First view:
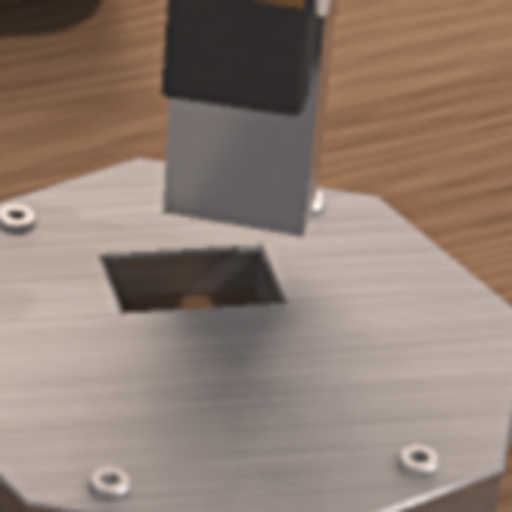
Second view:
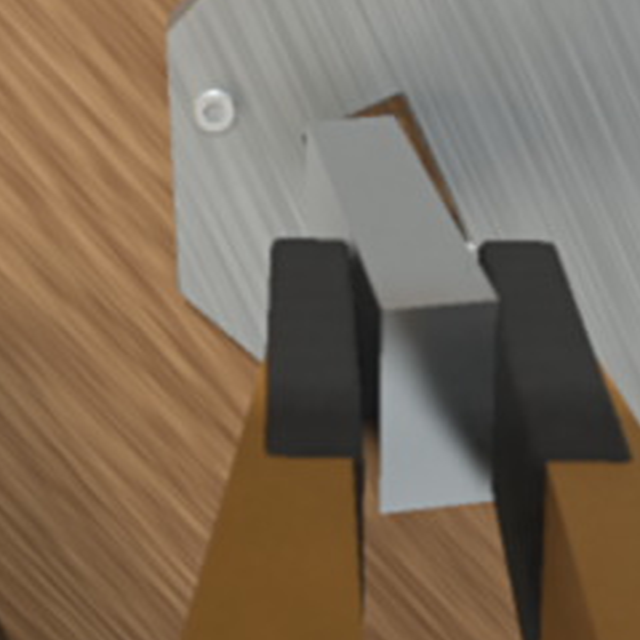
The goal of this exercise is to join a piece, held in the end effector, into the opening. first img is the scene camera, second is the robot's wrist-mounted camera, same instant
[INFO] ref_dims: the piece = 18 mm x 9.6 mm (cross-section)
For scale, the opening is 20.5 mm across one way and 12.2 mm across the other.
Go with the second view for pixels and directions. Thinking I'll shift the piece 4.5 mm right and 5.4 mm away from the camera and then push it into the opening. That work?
Not yet. Swing the piece's tail end 6° left, pivoting on its tip. Turn it 24° counterclockwise, as seen from its tail end. Then make that move, and slide it straight in.
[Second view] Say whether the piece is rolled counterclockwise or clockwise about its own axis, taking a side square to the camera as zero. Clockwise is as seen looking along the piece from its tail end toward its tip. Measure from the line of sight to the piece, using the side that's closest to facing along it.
Clockwise
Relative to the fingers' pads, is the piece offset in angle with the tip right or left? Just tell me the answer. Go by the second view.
Left
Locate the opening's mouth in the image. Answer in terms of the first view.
(192, 278)
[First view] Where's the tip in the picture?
(240, 201)
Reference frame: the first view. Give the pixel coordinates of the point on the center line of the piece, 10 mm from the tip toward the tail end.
(245, 138)
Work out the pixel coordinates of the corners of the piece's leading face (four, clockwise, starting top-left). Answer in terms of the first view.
(177, 165), (317, 189), (303, 237), (161, 213)
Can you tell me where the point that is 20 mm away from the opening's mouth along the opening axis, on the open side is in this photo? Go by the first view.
(206, 144)
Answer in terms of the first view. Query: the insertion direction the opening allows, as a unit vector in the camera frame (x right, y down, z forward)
[-0.07, 0.76, 0.64]
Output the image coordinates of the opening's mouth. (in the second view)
(389, 192)
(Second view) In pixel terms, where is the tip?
(349, 196)
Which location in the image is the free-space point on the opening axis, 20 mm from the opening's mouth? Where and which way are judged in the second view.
(417, 290)
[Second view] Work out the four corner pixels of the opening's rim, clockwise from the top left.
(306, 137), (402, 95), (470, 245), (376, 287)
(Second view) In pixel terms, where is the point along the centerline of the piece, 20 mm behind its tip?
(395, 304)
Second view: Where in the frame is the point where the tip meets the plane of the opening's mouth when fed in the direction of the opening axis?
(341, 158)
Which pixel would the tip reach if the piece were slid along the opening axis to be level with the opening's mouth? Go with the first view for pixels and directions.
(233, 260)
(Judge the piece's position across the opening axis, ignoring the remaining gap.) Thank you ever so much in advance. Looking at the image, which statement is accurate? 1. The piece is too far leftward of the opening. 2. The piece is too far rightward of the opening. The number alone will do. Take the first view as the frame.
2
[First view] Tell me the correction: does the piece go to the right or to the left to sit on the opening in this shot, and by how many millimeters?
To the left, 4.9 millimeters
